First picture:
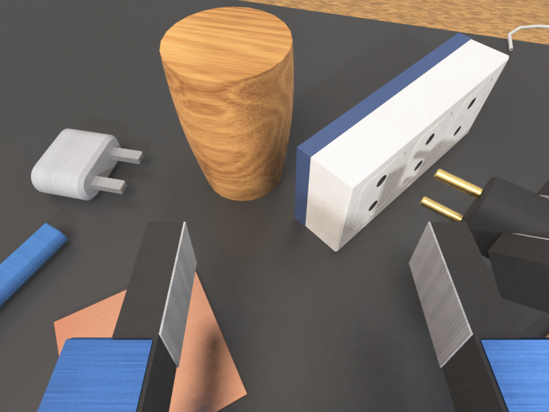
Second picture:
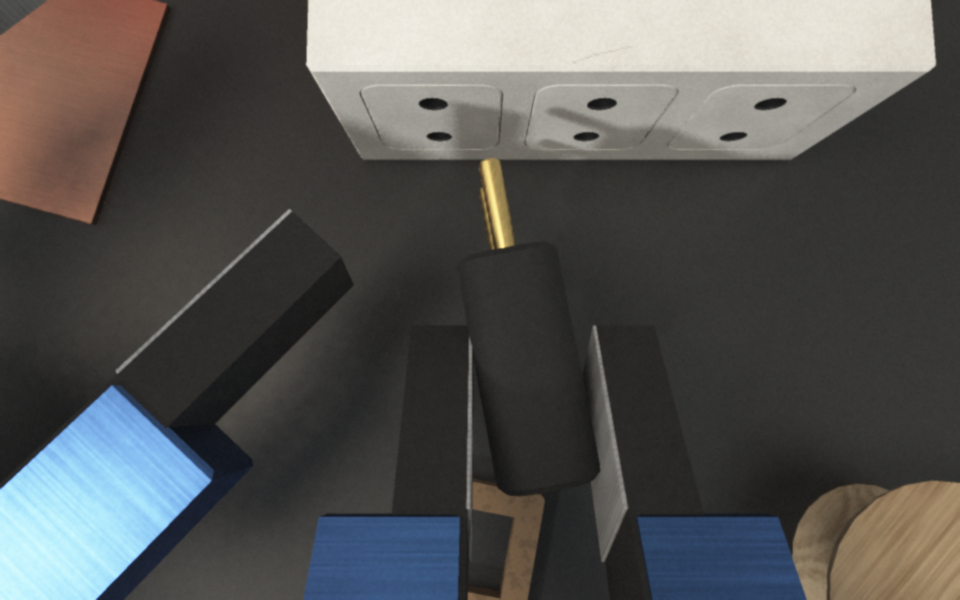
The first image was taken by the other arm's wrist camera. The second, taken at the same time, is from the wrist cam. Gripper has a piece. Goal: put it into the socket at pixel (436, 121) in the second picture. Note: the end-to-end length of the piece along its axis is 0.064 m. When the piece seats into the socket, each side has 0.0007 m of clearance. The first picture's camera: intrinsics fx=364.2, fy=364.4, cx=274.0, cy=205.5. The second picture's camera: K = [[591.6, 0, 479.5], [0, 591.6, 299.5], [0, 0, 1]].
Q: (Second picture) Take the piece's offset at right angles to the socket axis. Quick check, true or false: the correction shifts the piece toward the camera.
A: False
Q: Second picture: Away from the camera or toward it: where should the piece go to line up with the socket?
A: Away from it
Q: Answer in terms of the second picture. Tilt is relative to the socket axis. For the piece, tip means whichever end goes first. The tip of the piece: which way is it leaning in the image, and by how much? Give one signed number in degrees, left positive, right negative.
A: 10°
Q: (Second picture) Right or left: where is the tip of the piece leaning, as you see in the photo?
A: left
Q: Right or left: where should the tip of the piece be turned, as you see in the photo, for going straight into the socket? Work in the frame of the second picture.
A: right
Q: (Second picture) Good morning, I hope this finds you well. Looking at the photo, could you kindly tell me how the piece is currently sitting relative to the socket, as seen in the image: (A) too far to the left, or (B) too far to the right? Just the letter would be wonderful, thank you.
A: B
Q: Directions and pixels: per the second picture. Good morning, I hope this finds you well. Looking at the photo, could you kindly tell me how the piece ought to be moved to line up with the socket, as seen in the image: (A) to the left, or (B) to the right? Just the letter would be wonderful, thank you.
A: A
